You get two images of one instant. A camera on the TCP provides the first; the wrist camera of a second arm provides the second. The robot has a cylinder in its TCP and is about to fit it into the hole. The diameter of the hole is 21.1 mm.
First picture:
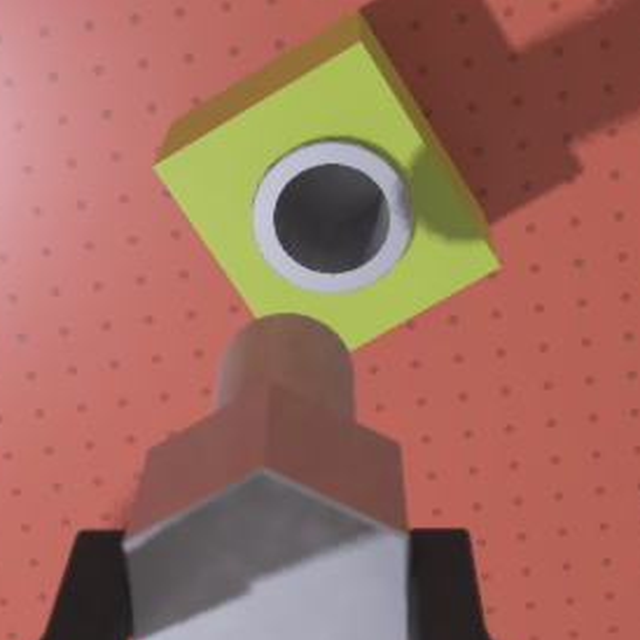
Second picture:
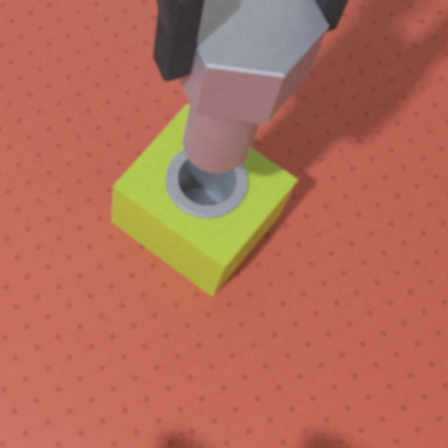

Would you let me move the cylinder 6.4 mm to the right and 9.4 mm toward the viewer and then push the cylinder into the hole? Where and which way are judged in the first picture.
Yes. It's already straight, so go ahead.
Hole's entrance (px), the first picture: (331, 219)
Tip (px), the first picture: (286, 375)
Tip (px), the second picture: (216, 142)
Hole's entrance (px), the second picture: (207, 179)
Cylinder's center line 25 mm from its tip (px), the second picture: (229, 95)
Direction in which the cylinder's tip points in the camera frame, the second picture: [0.02, 0.30, 0.95]
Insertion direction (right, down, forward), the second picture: [0.02, 0.30, 0.95]
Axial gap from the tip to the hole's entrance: 44.0 mm
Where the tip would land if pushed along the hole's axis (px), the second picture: (198, 206)
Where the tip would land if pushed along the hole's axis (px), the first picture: (294, 266)
